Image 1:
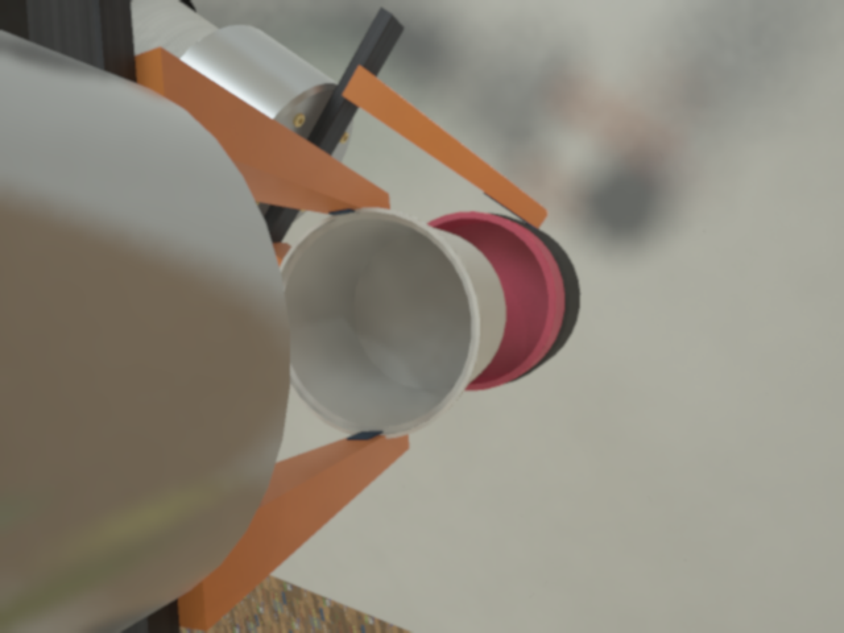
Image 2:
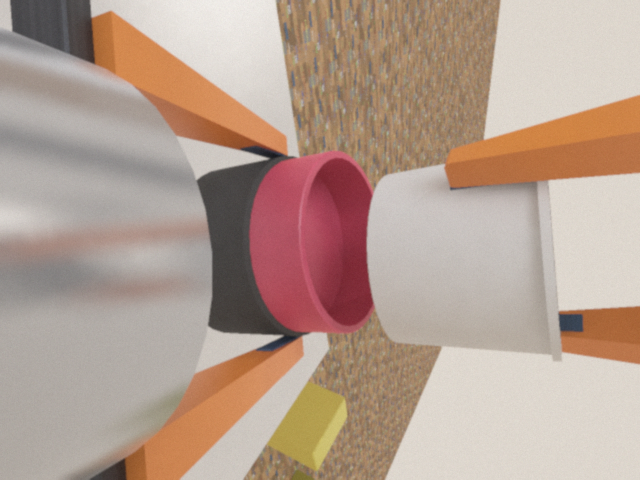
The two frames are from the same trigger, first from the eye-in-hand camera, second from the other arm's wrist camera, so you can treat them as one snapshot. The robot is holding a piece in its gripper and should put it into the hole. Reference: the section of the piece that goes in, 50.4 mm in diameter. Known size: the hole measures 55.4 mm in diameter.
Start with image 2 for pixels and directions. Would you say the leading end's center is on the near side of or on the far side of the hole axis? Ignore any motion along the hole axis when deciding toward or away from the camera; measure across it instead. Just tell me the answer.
Near side
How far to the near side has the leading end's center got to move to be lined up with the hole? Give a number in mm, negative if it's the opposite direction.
-4
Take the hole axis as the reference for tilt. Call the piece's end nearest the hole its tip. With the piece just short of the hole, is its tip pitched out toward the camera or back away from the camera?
Out toward the camera
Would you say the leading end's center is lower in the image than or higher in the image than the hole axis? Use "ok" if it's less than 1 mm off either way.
Lower
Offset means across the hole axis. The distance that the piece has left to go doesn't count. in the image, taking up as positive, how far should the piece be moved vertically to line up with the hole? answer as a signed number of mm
+6 mm
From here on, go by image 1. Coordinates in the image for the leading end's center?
(425, 311)
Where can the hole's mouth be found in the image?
(464, 301)
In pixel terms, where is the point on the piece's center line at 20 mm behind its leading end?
(400, 317)
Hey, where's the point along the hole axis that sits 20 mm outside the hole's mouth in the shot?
(444, 304)
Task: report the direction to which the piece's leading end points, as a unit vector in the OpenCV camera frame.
[0.34, -0.08, 0.94]
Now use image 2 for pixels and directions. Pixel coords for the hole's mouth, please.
(349, 241)
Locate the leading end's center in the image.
(398, 257)
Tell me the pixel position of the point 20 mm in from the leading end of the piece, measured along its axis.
(467, 254)
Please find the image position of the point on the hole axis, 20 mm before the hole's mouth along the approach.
(407, 236)
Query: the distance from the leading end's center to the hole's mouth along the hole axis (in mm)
18
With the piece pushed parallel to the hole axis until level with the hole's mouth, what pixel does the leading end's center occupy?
(345, 260)
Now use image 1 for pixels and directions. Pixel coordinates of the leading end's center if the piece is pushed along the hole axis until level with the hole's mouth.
(445, 309)
